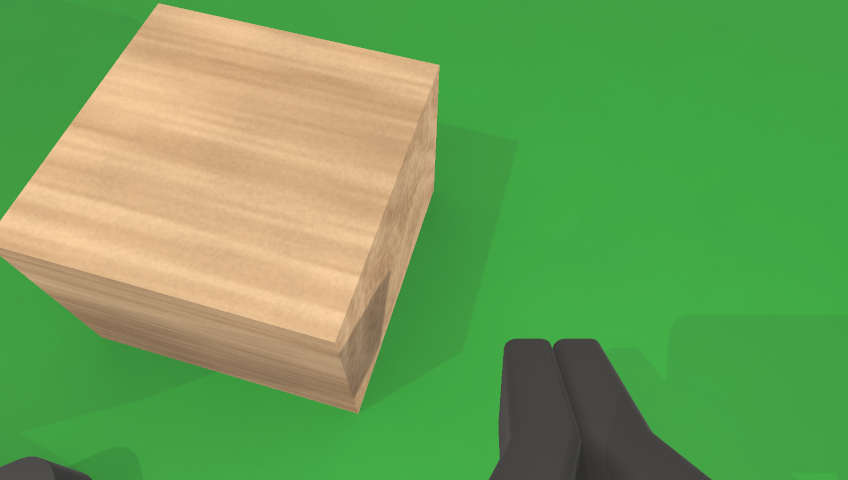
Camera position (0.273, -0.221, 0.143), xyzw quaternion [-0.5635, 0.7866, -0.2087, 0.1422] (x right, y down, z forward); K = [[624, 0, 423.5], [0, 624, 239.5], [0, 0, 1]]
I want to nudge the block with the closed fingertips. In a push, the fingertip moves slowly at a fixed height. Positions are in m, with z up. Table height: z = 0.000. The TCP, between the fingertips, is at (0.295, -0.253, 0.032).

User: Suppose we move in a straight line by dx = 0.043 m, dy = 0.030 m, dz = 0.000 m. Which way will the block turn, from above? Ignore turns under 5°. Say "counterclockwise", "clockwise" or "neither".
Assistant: neither

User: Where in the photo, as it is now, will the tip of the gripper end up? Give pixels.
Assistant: (325, 236)

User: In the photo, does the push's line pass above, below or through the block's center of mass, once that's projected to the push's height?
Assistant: Through it
